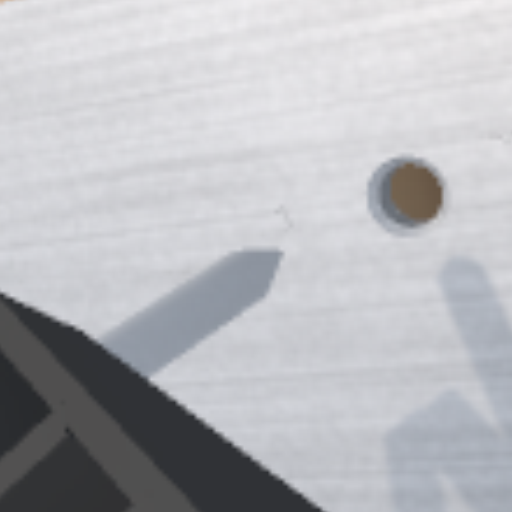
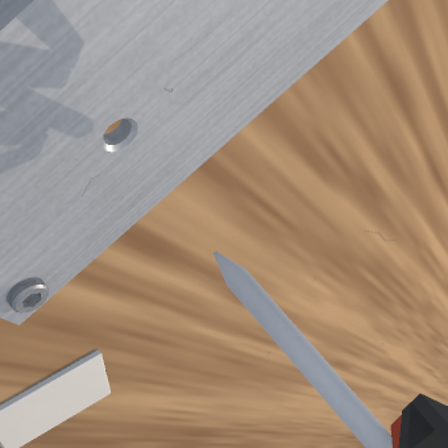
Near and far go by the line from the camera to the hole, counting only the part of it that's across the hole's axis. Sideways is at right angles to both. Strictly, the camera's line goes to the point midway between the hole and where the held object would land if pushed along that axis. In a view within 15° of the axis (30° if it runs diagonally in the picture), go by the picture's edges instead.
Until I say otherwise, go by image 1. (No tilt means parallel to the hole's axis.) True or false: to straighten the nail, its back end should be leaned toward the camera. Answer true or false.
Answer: true
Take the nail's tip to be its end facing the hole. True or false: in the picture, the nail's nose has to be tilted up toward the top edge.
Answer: False
